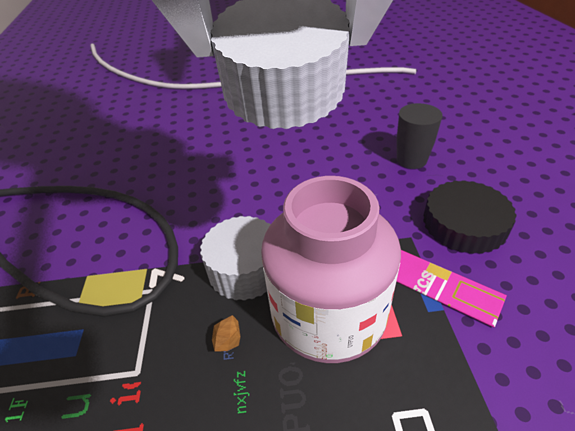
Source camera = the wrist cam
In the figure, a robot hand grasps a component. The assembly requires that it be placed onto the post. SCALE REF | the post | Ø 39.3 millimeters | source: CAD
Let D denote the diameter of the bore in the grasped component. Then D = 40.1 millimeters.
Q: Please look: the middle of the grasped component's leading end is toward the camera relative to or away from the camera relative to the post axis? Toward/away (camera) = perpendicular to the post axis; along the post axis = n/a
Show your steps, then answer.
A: Lower end at (283, 86), post at (330, 204)
Gap along the axis ≈ 44.1 mm
Pushed straight on, it lands at (290, 179)
Its miss has a component of 25.9 px away from the camera
Scale that way ≈ 1.53 px/mm
Offset = 25.9 / 1.53 = 16.9 mm
So: away

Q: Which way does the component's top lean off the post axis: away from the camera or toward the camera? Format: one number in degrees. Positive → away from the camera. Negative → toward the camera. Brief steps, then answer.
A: If it were straight, the component would be seen about 64° from end-on
It's seen about 53° from end-on
Its top leans 64 - 53 = 11° toward the camera, so its lower end points away from the camera
So: -11

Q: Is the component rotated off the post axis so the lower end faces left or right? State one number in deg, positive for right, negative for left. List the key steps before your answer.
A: Lower end at (283, 86)
20 mm back along its center line: (280, 35)
If it were straight, that would be at (279, 29)
The difference has a component of 1.1 px right
At about 3.04 px/mm, that's 1.1 / 3.04 = 0.4 mm
Its top leans asin(0.4 / 20) = 1° that way, so its lower end points left
So: -1
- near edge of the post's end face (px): (333, 238)
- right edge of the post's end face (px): (376, 203)
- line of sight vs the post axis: 47°
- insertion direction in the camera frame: [0.07, 0.71, 0.70]
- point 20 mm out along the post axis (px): (331, 165)
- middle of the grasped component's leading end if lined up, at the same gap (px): (332, 107)
